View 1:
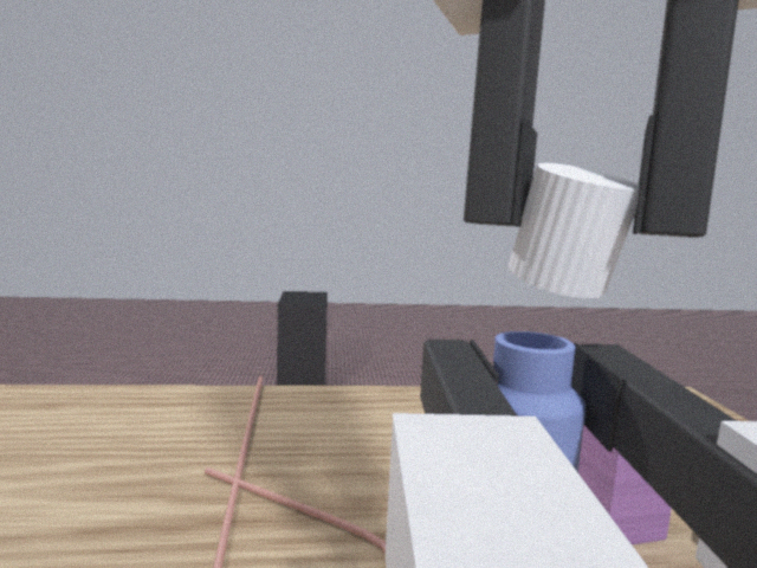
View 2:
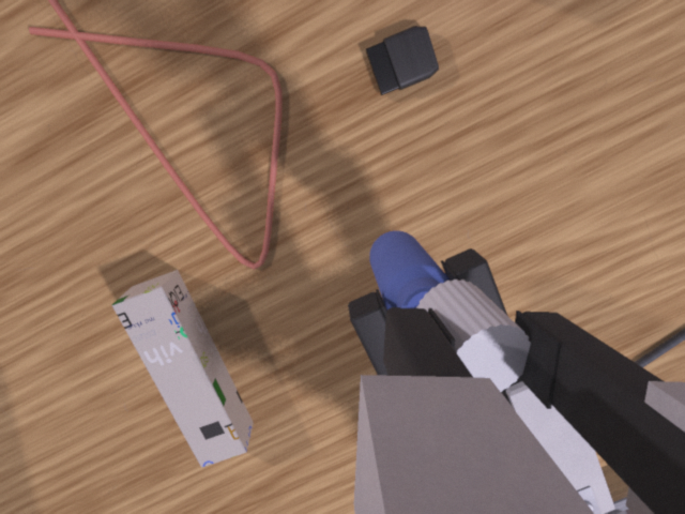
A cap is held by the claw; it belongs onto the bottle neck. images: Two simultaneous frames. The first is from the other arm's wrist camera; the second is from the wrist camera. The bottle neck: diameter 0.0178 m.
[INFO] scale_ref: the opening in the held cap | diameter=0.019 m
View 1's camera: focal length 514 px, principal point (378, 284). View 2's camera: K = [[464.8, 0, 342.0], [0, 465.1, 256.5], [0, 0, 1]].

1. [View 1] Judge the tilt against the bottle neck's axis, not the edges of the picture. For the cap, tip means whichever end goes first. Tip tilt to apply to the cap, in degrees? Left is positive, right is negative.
-11°
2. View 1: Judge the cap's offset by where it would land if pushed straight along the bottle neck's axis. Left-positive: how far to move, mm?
3 mm
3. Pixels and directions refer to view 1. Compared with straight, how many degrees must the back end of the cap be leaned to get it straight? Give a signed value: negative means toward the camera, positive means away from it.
+11°
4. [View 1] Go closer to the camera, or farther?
Closer.
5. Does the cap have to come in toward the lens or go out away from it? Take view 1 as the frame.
in
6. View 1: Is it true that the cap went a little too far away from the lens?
Yes
